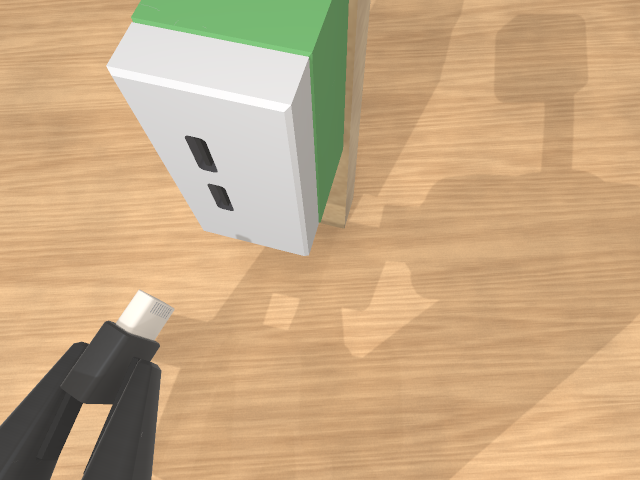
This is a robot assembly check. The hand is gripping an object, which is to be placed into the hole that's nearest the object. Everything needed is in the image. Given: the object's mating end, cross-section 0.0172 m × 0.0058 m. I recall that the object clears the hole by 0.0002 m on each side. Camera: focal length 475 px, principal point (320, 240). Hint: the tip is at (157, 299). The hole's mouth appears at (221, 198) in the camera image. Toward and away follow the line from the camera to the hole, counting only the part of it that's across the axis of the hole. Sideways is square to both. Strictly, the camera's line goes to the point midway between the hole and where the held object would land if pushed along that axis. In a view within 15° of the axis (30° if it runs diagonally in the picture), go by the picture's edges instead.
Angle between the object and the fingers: 16°
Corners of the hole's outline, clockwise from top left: (206, 182), (224, 187), (234, 211), (218, 207)
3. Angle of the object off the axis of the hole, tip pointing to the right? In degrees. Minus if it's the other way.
11
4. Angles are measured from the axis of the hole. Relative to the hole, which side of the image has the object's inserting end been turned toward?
Right
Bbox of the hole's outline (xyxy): [206, 182, 234, 211]
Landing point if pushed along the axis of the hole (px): (204, 189)
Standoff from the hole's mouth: 39.2 mm
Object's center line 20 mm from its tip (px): (118, 358)
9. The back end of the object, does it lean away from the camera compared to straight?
Yes
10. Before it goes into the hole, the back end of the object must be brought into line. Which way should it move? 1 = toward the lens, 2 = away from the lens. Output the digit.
1
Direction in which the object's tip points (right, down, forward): [0.50, -0.83, 0.24]
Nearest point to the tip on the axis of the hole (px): (176, 306)
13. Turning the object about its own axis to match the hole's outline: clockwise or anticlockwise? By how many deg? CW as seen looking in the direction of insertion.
3° clockwise
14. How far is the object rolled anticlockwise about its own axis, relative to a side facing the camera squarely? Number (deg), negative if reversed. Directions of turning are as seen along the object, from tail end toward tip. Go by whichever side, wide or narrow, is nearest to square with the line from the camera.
28
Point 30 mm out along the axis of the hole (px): (188, 279)
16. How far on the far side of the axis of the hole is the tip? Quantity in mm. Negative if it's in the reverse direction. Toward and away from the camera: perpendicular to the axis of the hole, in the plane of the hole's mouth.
-1.3
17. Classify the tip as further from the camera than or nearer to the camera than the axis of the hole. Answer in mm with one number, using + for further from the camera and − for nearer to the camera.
-1.3
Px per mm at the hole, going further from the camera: 1.2
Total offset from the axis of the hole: 6.2 mm
